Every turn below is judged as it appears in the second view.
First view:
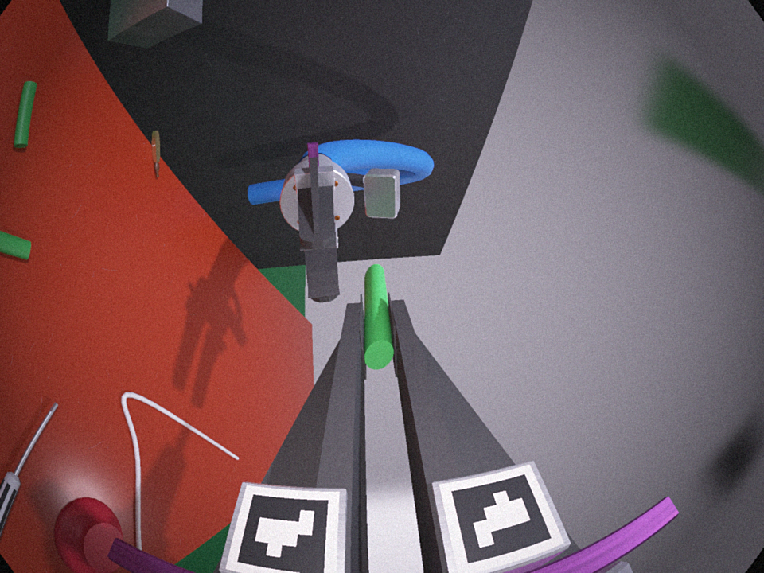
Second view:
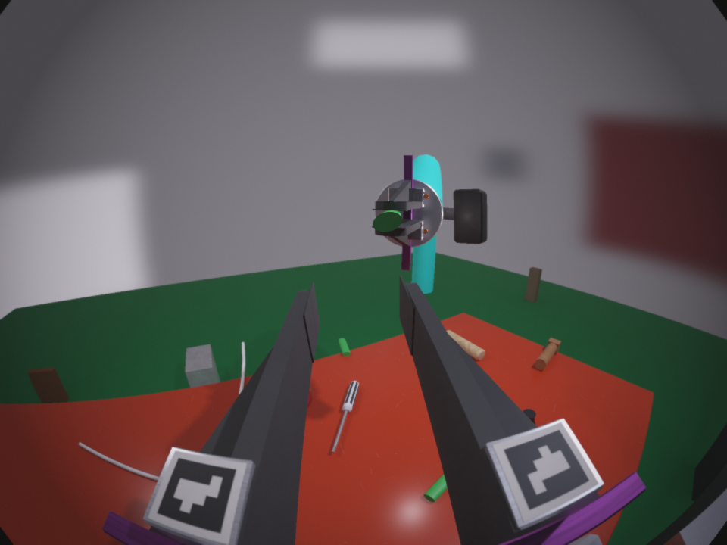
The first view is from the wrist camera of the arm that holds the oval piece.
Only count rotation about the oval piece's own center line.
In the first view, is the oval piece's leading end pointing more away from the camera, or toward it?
Away
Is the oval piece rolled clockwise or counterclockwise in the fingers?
Counterclockwise
